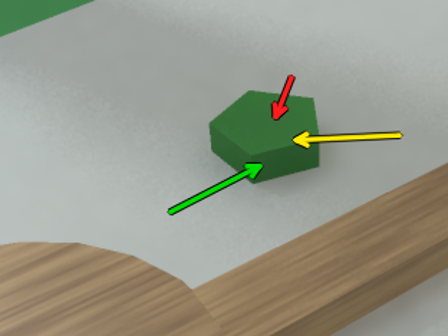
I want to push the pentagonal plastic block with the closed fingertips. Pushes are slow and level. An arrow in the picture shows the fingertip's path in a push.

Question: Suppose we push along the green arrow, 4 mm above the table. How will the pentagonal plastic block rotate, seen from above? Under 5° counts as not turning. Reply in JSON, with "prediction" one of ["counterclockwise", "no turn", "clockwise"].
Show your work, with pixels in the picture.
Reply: The push goes from [170, 211] to [259, 166].
In the picture, it goes mostly right.
The center of mass is at [268, 134]. Projected to the push's height, it's at [269, 139].
The push's line passes below the center of mass.
Pushing right, below the center of mass, turns it counterclockwise.
Answer: {"prediction": "counterclockwise"}
